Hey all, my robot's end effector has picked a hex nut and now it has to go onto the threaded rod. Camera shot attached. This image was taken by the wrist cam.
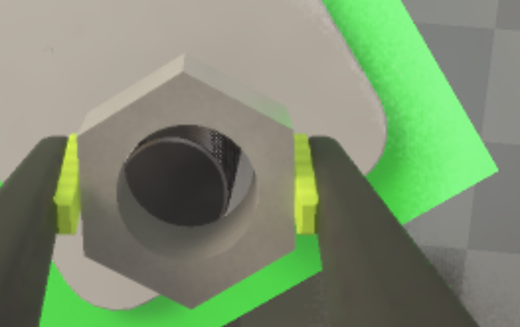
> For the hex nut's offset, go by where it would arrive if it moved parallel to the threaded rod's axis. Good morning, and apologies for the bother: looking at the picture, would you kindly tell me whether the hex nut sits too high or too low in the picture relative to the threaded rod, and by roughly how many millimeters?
Too high, by 5 mm

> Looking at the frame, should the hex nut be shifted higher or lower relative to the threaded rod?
Lower

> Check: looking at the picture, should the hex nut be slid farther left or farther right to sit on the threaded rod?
Farther left

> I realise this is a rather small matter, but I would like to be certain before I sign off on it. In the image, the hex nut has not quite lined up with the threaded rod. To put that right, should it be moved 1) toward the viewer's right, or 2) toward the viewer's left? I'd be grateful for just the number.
2

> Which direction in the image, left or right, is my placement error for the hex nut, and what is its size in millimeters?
Right, 3 mm

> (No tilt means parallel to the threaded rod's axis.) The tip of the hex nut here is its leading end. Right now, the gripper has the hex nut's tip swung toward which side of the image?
Left

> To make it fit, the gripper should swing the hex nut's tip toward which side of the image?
Right

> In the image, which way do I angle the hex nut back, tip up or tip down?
Tip down
